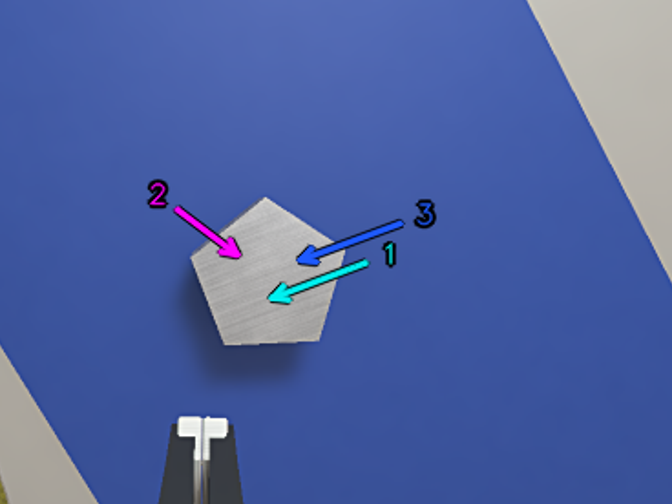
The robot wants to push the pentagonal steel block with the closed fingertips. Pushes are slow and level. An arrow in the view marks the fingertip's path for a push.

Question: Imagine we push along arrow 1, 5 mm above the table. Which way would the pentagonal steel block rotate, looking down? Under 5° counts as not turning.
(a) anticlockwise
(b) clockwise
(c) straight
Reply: b
